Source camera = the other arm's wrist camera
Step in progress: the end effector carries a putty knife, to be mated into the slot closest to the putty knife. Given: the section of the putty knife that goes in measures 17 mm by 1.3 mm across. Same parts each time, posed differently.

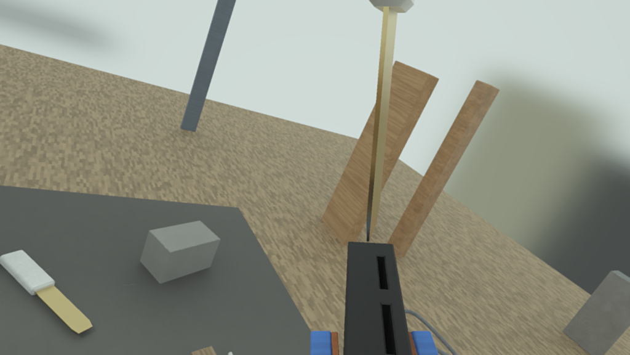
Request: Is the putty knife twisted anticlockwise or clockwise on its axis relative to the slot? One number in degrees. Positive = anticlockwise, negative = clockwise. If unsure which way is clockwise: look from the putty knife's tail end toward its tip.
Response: -12.9
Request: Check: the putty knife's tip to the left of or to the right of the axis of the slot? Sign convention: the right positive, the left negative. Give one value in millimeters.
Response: -4
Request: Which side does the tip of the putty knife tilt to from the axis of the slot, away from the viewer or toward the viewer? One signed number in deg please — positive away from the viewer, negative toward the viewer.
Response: -2.9
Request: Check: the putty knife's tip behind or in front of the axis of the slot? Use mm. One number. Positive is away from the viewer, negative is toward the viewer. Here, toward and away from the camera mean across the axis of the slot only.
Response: 3
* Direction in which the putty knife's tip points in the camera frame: [-0.03, 0.95, 0.32]

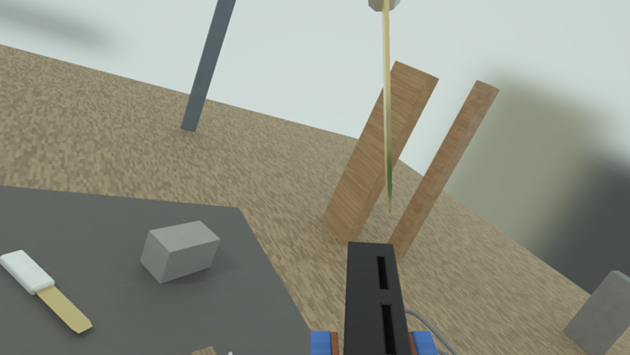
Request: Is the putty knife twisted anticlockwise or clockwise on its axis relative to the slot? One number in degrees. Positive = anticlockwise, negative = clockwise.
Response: -2.0
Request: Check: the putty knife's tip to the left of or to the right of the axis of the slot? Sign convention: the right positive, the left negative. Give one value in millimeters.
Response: 0
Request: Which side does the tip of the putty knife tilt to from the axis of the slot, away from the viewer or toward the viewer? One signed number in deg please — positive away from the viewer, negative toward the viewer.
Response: -18.2
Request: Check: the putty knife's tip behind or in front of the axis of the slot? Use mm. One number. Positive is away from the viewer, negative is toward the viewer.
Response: 6
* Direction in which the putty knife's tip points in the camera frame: [0.03, 1.00, 0.04]

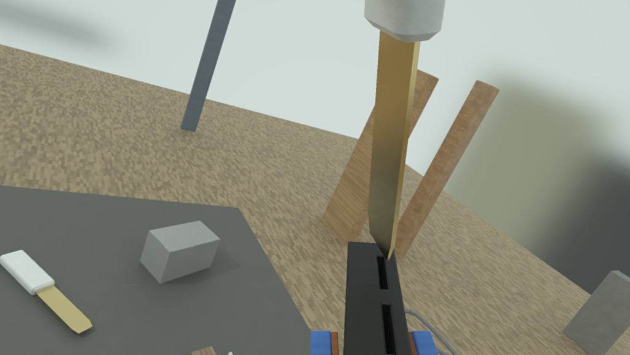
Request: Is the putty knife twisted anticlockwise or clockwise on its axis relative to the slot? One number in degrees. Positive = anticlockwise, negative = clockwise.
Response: 21.9
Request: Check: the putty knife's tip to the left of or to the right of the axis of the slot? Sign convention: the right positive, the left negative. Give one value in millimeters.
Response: -2
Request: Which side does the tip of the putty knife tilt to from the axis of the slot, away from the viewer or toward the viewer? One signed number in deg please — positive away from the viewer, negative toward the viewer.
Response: 12.9
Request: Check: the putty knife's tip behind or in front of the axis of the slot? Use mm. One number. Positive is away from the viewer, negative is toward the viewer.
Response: 1
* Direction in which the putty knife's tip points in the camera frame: [0.03, 0.83, 0.56]

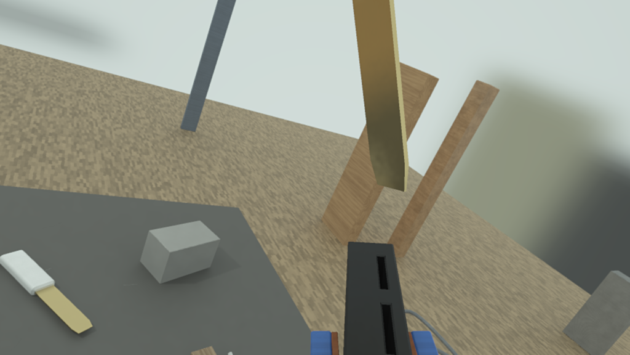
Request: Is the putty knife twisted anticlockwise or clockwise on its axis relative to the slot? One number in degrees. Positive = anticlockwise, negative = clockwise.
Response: 31.7
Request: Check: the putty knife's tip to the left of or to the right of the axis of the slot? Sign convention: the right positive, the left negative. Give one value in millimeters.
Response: 0
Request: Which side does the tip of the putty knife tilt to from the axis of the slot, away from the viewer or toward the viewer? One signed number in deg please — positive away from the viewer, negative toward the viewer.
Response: -6.9
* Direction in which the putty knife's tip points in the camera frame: [0.14, 0.97, 0.22]

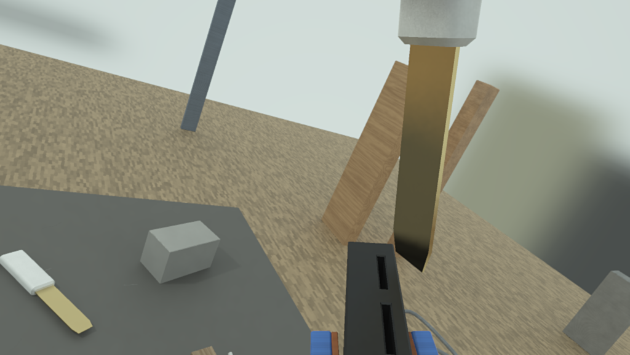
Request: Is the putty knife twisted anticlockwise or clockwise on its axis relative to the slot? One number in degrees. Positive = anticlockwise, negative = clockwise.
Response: 31.8
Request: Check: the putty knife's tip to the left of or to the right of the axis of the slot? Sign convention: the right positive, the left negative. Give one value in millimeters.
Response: 8
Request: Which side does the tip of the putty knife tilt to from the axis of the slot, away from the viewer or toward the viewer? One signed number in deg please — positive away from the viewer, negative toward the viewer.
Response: 0.0
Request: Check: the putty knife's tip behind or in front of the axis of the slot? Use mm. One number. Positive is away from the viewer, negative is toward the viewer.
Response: 2
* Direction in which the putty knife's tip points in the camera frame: [-0.01, 0.93, 0.37]

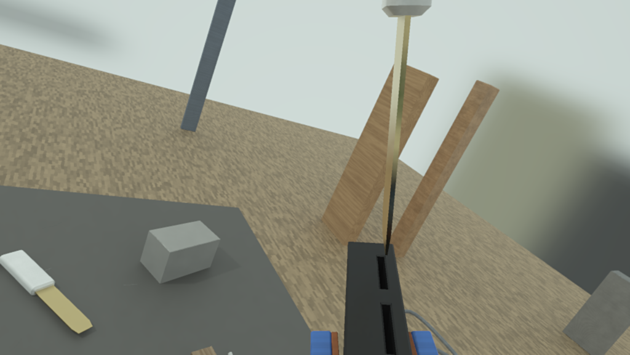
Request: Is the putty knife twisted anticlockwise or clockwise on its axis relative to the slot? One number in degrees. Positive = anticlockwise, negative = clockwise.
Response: 0.0
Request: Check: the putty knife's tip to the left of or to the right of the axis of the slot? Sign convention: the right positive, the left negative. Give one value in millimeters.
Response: 0
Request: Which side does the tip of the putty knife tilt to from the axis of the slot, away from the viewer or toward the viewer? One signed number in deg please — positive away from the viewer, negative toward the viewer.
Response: 0.0
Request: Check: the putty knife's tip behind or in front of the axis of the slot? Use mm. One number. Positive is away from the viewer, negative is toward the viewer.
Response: 0
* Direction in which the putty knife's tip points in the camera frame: [-0.01, 0.93, 0.37]

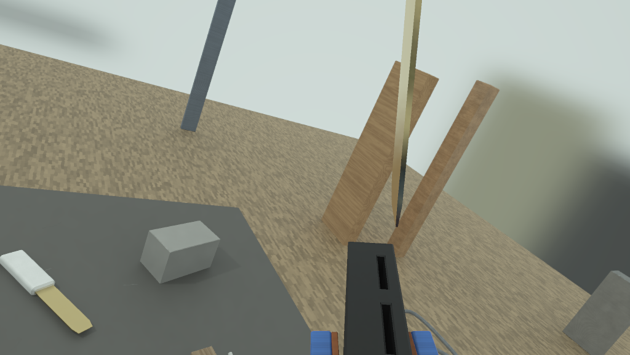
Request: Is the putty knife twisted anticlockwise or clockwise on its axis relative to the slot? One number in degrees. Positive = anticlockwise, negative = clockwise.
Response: 0.0
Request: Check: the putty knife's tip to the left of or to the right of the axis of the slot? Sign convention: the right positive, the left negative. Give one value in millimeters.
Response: 2
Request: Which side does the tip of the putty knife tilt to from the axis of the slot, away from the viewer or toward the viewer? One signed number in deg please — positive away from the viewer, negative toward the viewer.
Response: 4.0
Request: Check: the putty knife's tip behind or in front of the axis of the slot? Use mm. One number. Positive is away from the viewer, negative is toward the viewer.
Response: -4
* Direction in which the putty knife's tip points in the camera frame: [0.01, 0.90, 0.43]

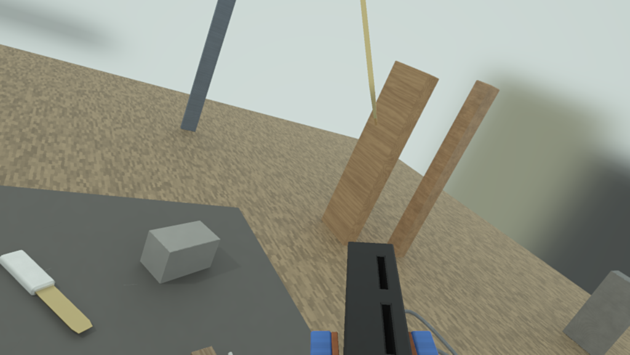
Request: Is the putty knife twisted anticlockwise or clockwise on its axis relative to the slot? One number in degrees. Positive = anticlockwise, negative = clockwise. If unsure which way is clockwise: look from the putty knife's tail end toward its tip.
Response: -3.5
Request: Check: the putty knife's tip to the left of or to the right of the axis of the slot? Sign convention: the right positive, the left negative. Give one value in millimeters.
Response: -5
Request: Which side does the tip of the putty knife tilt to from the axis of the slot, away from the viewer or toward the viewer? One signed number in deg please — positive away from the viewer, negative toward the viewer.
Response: -21.1
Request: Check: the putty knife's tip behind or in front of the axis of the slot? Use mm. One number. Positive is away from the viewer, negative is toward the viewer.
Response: -4
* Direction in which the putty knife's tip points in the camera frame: [0.10, 0.99, -0.02]
